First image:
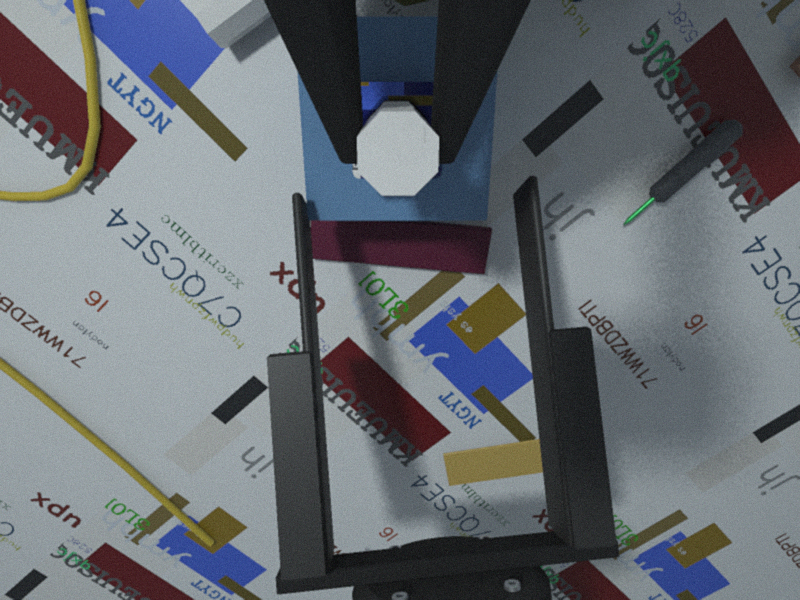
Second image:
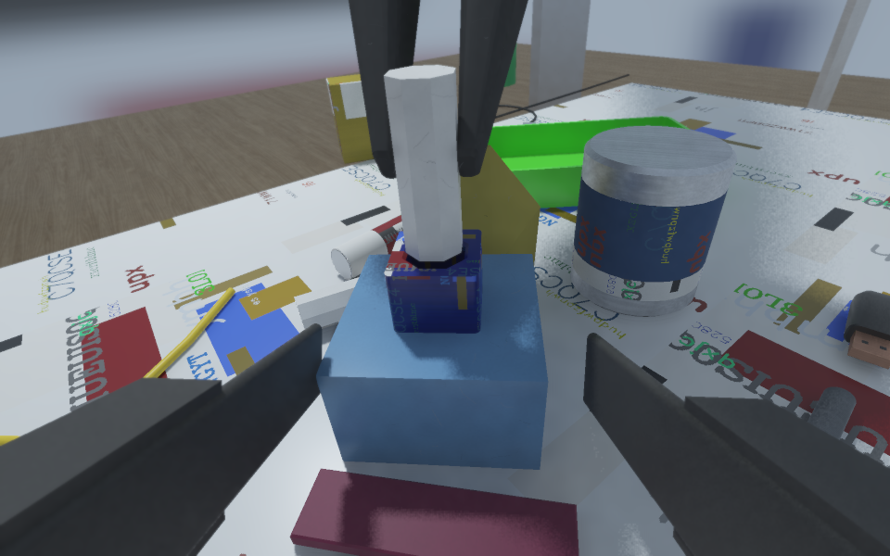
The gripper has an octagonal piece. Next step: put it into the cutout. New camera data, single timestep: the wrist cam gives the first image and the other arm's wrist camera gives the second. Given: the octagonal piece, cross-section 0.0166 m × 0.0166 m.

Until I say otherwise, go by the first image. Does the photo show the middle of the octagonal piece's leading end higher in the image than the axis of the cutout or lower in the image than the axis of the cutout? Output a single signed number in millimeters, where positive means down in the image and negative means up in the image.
0
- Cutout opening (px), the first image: [397, 132]
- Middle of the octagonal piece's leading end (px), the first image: [396, 132]
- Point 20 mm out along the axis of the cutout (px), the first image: [397, 139]
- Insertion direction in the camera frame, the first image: [0.00, -0.40, 0.92]
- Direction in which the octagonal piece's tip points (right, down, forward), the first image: [-0.01, -0.40, 0.92]
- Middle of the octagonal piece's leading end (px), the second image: [434, 246]
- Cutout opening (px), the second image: [435, 250]
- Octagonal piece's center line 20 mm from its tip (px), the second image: [429, 184]
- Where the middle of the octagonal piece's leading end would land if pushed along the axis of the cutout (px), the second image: [435, 250]
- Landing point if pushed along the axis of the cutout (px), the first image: [396, 131]
